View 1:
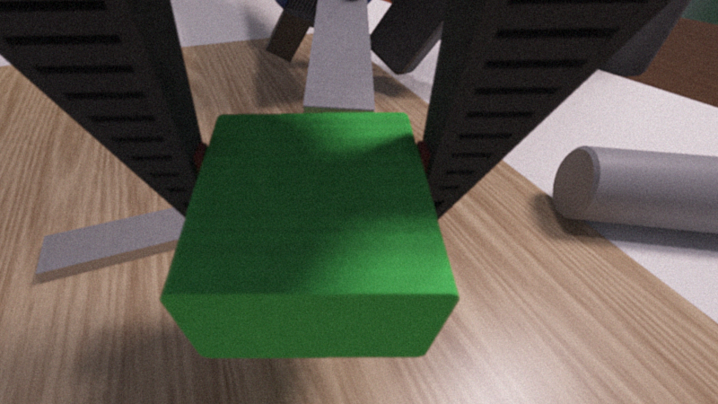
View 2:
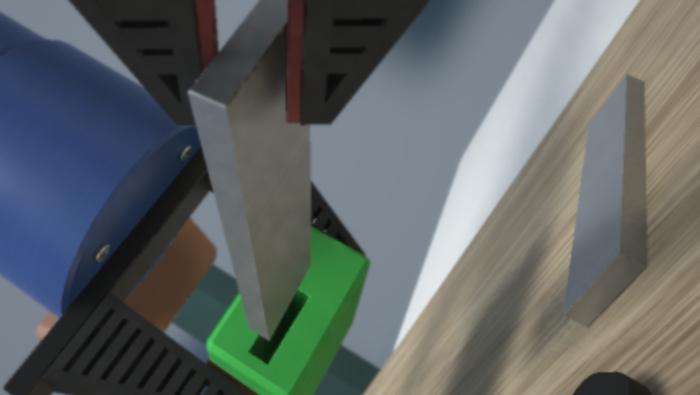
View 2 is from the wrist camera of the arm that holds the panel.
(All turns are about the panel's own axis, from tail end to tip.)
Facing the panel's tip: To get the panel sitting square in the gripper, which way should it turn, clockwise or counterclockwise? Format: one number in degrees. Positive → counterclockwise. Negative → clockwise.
-30
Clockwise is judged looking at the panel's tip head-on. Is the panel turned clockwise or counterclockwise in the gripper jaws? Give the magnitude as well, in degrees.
counterclockwise, 30 deg
